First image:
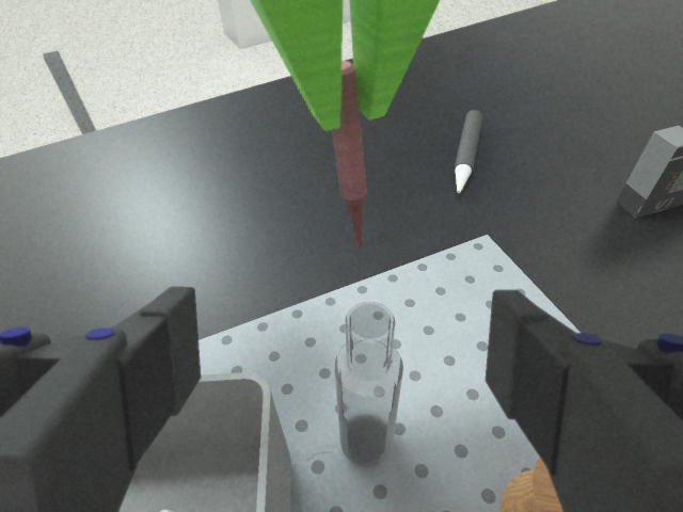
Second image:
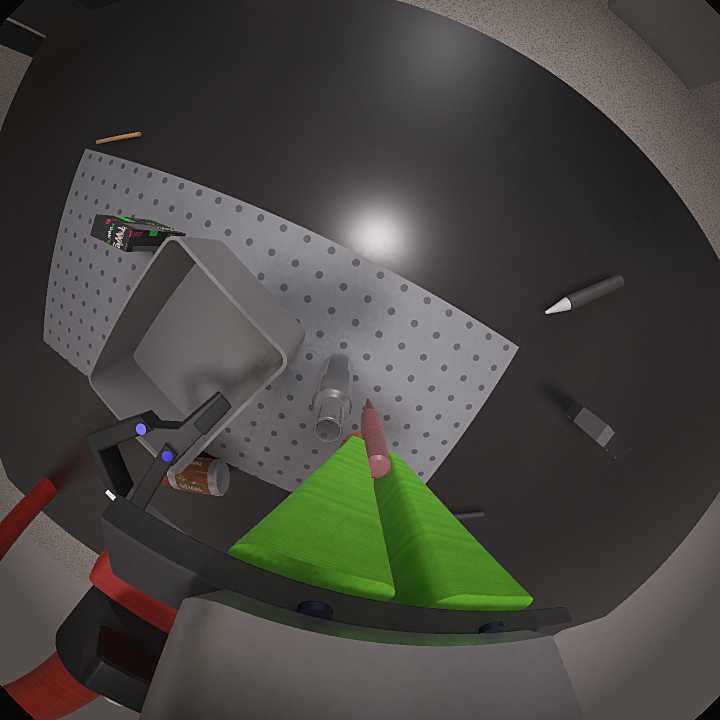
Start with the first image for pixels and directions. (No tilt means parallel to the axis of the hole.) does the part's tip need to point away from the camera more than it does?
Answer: yes
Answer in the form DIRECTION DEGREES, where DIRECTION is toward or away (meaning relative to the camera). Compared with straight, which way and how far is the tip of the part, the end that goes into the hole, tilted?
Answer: toward 4
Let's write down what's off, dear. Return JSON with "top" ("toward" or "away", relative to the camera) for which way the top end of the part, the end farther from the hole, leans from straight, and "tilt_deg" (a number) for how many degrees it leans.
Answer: {"top": "away", "tilt_deg": 4}
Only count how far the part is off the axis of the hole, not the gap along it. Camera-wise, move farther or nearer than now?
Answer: Nearer
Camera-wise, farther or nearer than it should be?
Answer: Farther
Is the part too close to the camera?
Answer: No.
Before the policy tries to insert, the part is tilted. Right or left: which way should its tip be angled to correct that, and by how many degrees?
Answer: Left, 5 degrees
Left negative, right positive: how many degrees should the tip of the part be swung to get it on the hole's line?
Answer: -5°
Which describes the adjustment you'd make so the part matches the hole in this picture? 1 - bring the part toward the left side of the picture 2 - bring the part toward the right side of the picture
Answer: 2
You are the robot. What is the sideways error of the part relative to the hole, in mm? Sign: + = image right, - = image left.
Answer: -3.7 mm
